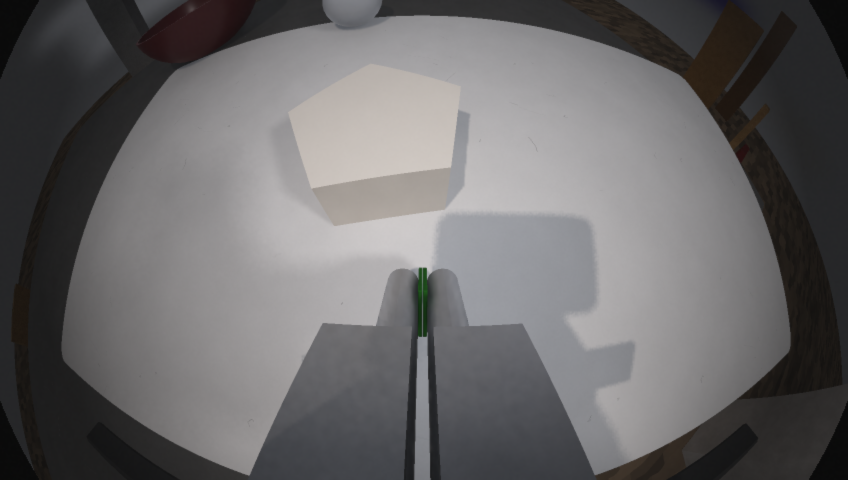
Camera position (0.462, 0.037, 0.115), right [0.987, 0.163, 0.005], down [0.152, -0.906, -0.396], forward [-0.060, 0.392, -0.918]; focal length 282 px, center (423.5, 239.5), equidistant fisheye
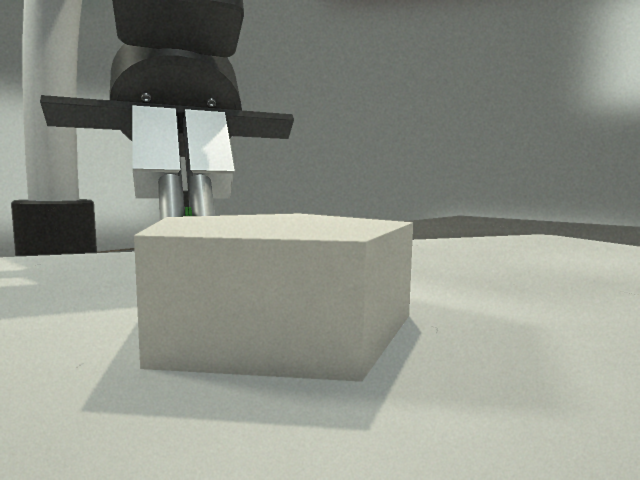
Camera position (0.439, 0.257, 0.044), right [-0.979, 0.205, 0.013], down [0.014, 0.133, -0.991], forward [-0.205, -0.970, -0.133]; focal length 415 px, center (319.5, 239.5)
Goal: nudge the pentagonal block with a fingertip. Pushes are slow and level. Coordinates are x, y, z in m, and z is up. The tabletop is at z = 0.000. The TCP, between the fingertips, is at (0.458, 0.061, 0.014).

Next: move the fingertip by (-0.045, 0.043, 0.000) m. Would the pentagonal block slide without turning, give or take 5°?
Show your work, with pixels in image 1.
The push goes from (422, 288) to (340, 178).
In image 1, it goes mostly up.
The center of mass is at (378, 137).
The push's line passes left of the center of mass.
Pushing up, left of the center of mass, turns it clockwise.
Answer: No.
